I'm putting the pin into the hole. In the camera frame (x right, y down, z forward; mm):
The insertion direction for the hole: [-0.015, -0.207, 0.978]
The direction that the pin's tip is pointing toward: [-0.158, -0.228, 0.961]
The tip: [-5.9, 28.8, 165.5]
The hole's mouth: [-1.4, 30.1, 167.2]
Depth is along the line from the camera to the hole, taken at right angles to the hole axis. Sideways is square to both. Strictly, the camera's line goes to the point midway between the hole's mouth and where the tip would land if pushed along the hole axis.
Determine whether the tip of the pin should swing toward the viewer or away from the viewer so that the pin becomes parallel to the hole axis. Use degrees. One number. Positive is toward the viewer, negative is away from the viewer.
-1.2
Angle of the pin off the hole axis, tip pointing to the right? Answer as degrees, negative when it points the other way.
-8.2
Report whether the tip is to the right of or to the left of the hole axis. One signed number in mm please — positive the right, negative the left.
-5
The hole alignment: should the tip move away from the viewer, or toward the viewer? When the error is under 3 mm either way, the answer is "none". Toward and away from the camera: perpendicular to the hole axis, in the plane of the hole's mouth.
none
